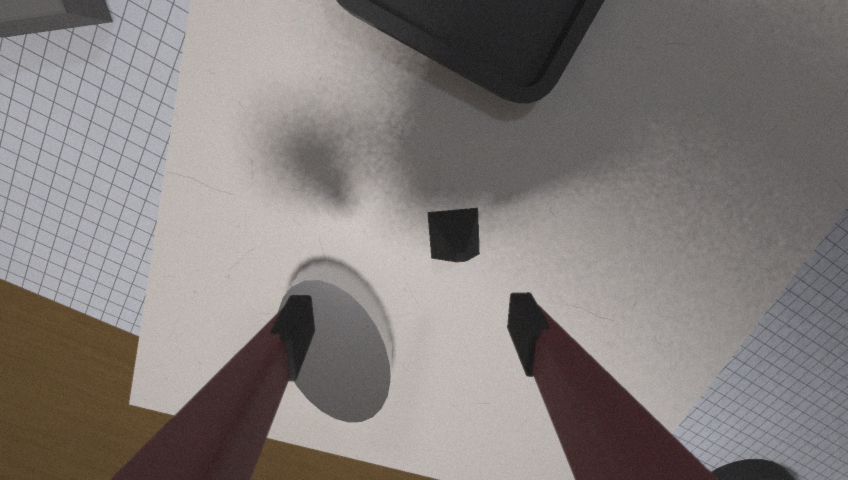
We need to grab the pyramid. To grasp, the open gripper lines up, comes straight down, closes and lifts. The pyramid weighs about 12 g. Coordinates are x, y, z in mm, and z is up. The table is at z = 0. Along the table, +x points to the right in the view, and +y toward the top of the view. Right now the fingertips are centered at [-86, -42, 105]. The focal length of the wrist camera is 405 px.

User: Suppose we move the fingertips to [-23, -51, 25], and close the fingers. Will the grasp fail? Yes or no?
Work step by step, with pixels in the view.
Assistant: Open fingertips: [462, 249] and [587, 248]
Their height above the table: 25 mm
Way in: a finger hits the pyramid at [463, 261].
Answer: Yes
